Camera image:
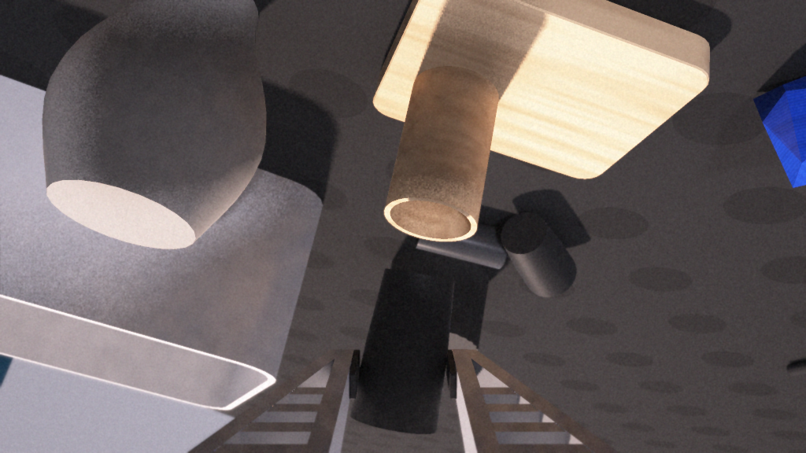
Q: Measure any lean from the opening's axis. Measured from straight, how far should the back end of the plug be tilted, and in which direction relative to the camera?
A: 20°, toward the camera
